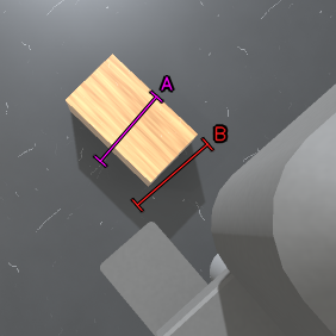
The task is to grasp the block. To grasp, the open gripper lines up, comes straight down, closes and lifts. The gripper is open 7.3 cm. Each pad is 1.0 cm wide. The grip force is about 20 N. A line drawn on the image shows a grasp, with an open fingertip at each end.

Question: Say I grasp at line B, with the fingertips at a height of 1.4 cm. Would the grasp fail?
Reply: Yes
